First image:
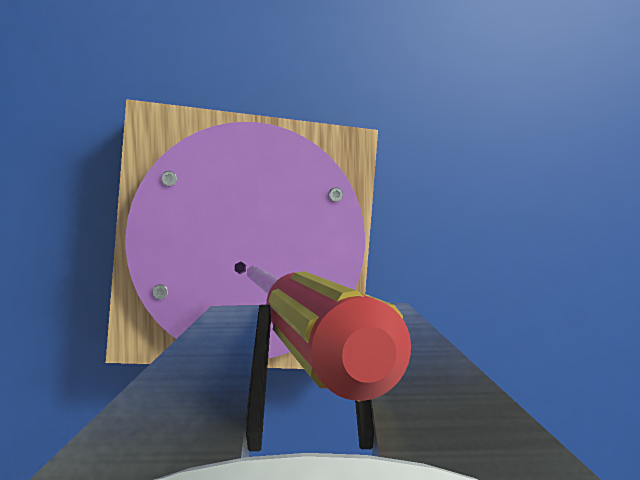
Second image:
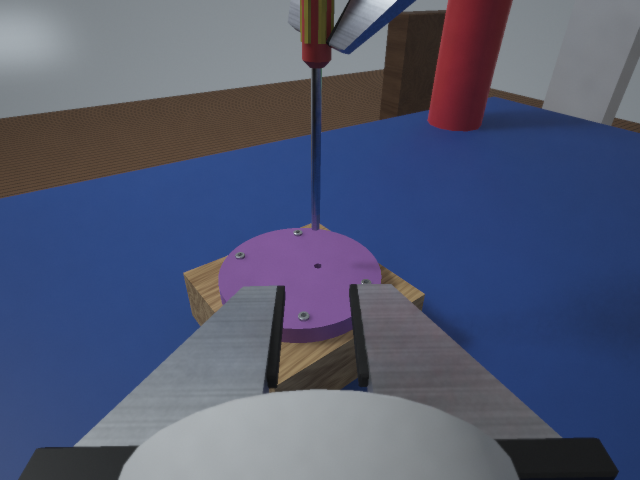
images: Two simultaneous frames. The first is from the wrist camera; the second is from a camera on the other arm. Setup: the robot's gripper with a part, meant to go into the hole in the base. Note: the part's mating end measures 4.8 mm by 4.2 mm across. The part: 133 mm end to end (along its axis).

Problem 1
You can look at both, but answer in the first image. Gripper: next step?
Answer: Roll the part 6° clockwise, as seen from its back end. Move the part 2.4 mm left. Then push it straight in.
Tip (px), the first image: (252, 272)
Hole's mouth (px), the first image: (240, 267)
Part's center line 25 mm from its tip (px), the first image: (261, 278)
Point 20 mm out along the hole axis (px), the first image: (244, 271)
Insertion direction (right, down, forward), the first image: [-0.21, -0.02, 0.98]
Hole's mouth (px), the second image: (318, 265)
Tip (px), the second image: (315, 228)
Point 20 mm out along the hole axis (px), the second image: (318, 237)
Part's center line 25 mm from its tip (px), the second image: (315, 187)
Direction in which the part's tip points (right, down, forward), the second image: [-0.01, 0.84, 0.55]
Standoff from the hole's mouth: 24.3 mm
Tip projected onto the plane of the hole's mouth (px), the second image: (315, 264)
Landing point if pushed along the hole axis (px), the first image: (246, 267)
